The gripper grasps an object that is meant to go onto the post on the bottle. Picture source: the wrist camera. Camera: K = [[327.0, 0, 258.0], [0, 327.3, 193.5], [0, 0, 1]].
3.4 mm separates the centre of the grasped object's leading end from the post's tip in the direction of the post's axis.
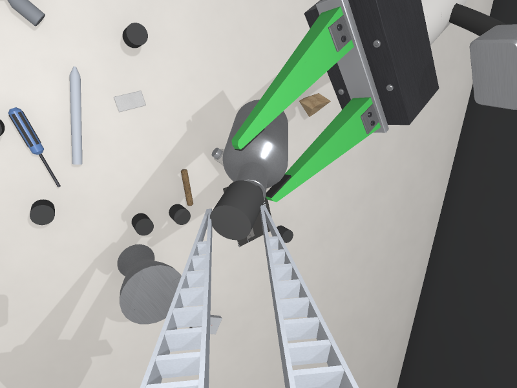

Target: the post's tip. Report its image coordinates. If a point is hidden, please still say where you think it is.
(249, 193)
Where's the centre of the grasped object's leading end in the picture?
(245, 196)
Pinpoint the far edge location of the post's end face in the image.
(247, 206)
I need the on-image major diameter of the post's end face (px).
32 px
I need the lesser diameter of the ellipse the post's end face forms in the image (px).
26 px
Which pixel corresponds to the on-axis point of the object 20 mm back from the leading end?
(233, 218)
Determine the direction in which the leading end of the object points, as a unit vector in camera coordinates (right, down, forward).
[0.28, -0.55, 0.79]
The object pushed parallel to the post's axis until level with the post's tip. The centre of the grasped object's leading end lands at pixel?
(245, 193)
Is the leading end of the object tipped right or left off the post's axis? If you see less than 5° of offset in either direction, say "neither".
Right
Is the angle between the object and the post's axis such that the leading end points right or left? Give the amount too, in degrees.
Right, 12°
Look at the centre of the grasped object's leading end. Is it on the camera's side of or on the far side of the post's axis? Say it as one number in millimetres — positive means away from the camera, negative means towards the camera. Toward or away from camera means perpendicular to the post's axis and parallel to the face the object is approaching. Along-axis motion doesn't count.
0.5
